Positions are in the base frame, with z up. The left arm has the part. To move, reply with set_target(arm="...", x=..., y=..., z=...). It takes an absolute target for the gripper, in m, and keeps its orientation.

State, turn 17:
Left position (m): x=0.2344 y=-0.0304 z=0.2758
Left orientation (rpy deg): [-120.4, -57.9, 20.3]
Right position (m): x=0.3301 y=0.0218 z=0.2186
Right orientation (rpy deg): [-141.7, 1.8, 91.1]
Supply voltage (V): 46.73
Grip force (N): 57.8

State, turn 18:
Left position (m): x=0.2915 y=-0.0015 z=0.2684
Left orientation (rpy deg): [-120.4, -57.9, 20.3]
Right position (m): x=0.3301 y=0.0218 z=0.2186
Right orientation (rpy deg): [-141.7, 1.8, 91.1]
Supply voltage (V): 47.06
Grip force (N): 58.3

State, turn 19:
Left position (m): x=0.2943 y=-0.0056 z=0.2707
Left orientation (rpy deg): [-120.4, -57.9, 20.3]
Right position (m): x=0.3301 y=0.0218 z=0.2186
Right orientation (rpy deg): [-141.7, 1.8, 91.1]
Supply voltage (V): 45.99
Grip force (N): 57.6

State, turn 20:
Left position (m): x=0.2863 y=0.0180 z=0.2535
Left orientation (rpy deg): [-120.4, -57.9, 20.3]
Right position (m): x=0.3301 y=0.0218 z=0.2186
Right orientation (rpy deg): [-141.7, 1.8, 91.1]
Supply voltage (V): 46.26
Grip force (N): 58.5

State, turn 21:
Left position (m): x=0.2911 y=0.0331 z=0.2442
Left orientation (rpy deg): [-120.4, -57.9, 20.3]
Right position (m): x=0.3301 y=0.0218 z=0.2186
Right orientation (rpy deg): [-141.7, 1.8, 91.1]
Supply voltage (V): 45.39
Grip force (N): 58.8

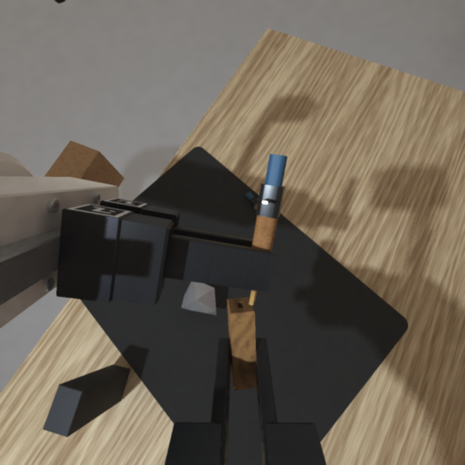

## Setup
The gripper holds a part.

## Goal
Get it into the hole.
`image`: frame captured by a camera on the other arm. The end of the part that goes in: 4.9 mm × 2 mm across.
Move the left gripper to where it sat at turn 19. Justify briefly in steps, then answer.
Now at x=0.2911 y=0.0331 z=0.2442
Move by x=0.0032 y=-0.0387 z=0.0265
x: 0.2911 + 0.0032 = 0.2943
y: 0.0331 - 0.0387 = -0.0056
z: 0.2442 + 0.0265 = 0.2707
=> set_target(arm="left", x=0.2943, y=-0.0056, z=0.2707)
